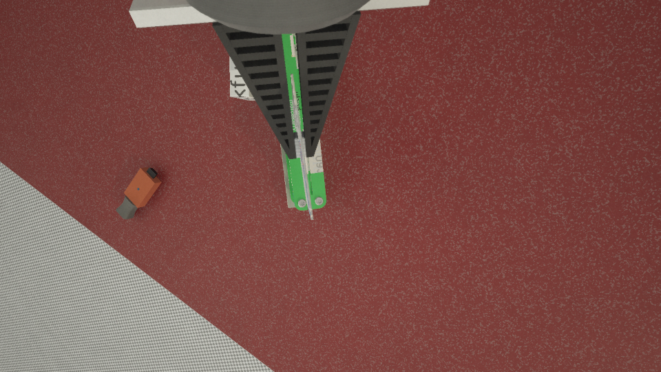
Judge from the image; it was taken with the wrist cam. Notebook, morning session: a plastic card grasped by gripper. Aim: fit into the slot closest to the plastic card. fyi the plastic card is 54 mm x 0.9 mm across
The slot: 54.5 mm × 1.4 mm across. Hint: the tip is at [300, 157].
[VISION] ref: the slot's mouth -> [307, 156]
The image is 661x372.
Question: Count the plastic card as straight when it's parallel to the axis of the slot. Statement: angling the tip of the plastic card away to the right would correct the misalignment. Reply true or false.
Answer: false
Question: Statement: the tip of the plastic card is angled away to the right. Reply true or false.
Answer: true
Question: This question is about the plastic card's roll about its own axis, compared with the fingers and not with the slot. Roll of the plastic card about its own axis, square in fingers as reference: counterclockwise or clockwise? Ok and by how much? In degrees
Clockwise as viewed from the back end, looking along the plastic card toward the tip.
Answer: counterclockwise, 1°
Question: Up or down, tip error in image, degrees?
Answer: Down 3°
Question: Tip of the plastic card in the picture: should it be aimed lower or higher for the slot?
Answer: higher
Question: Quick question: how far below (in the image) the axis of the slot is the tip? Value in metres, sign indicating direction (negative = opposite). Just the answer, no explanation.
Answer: 0.0004
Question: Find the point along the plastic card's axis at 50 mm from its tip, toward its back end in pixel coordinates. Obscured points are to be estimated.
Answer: [301, 153]
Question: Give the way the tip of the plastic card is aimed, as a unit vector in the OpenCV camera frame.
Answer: [-0.08, -0.04, 1.00]
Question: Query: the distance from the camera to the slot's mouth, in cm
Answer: 24.0 cm
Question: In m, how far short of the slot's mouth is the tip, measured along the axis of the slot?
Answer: Hard to tell from nearly end-on: probably 0.0080 to 0.0320 m. A look from the side would help.
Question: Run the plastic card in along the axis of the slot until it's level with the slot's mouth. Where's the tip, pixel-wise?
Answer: [296, 157]
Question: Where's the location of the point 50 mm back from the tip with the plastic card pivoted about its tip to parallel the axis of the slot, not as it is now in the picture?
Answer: [311, 158]
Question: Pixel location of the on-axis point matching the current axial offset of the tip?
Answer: [313, 157]
